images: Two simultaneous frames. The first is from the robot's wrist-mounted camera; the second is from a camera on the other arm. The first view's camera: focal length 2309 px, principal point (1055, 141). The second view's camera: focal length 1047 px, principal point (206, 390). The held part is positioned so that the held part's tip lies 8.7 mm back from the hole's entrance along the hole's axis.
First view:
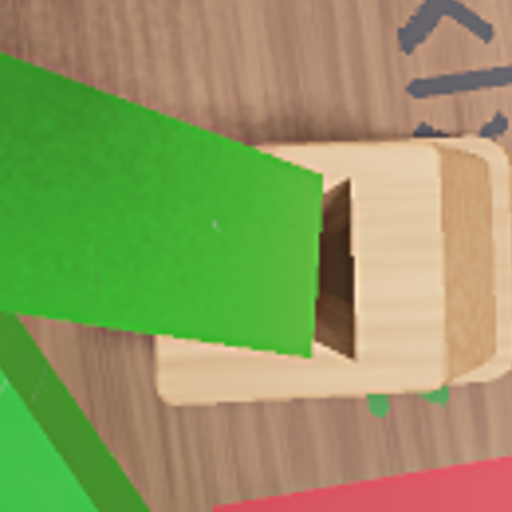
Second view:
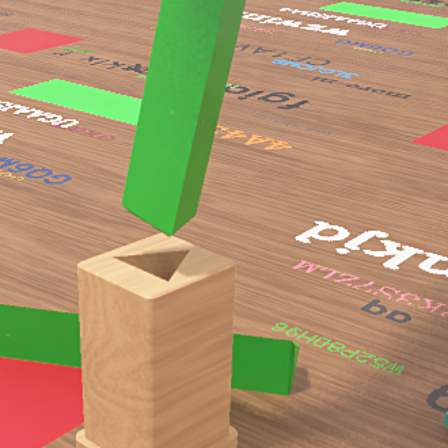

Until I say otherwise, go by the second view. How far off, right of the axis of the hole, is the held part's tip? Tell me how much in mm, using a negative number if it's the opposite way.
1.0
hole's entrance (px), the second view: (156, 262)
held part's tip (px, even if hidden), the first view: (269, 266)
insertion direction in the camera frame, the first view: [-0.13, 0.04, 0.99]
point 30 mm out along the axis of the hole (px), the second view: (156, 117)
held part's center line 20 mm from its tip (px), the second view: (183, 126)
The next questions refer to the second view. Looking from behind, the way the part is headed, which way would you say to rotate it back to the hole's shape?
Counterclockwise.
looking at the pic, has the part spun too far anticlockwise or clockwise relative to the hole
clockwise
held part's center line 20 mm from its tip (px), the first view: (172, 242)
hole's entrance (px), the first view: (298, 271)
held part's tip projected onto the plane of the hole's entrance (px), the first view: (289, 265)
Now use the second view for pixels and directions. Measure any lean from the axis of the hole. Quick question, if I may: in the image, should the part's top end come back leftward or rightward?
It should come back 11.7° leftward.
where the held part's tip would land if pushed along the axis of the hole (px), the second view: (161, 262)
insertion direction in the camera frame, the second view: [-0.02, 0.86, 0.51]
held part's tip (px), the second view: (161, 222)
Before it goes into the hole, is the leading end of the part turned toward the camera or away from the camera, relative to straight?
toward
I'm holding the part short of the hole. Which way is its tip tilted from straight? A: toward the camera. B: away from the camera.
A
